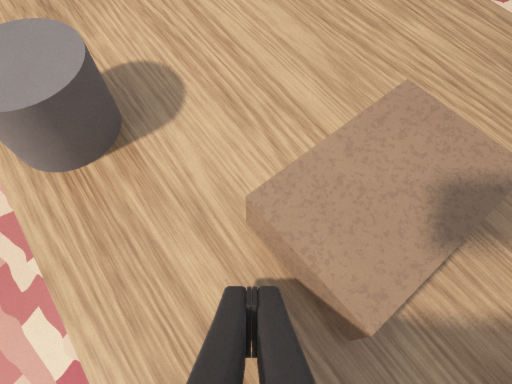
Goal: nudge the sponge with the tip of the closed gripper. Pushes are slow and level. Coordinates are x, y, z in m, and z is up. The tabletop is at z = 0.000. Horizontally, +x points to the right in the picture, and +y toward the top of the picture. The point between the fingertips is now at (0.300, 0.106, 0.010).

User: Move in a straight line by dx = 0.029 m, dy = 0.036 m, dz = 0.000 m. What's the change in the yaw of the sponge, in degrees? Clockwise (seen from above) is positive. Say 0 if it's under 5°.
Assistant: 8
